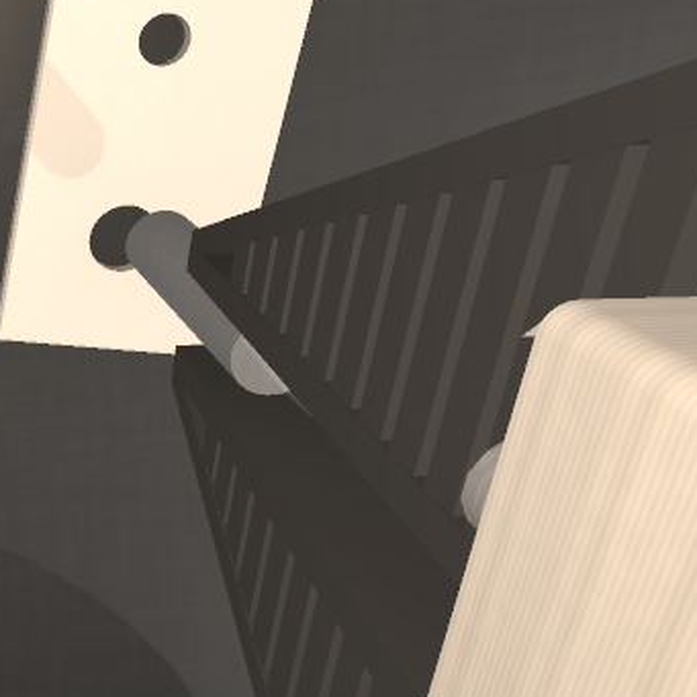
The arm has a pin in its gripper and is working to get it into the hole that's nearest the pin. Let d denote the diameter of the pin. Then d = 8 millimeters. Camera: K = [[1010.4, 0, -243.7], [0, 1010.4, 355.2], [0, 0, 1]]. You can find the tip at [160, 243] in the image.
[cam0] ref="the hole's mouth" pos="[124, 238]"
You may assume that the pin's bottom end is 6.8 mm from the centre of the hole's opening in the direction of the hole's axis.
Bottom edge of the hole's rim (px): [119, 271]
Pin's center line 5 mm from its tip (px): [174, 257]
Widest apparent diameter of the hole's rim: 72 px
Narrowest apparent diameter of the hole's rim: 63 px
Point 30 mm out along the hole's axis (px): [209, 317]
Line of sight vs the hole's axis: 22°
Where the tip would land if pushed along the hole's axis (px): [143, 229]
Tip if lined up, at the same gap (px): [139, 253]
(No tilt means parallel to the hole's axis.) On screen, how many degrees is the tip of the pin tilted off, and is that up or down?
3°, up
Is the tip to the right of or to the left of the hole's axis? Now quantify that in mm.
2.2 mm right
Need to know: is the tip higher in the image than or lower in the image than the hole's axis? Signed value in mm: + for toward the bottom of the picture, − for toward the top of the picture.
-1.3
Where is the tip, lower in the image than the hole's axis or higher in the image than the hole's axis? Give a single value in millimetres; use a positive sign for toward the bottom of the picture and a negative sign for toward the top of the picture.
-1.3
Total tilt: 3°
